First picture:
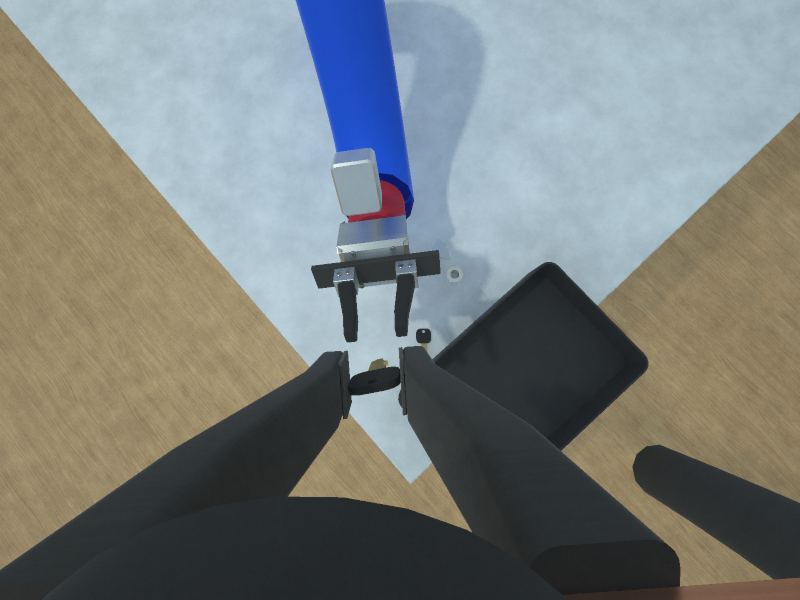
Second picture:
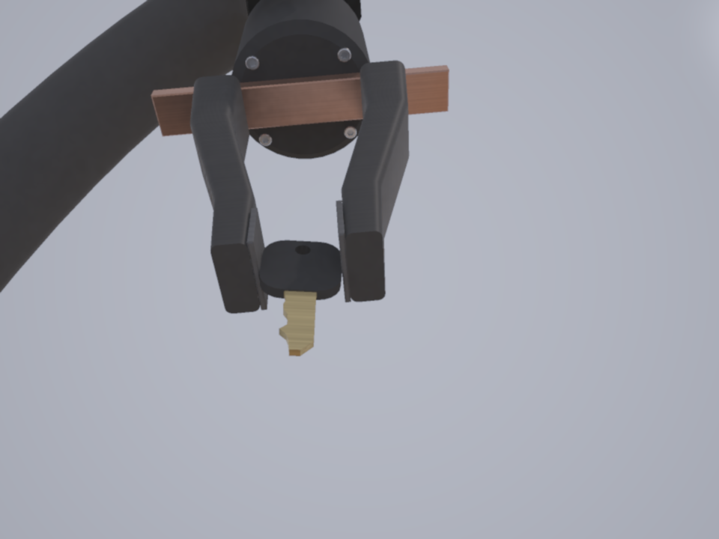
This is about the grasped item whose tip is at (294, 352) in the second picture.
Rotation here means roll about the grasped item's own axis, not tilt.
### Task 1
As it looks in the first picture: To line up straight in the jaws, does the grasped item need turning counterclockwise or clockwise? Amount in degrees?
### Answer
8° clockwise

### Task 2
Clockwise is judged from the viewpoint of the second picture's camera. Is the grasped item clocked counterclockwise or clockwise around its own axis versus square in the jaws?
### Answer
Clockwise
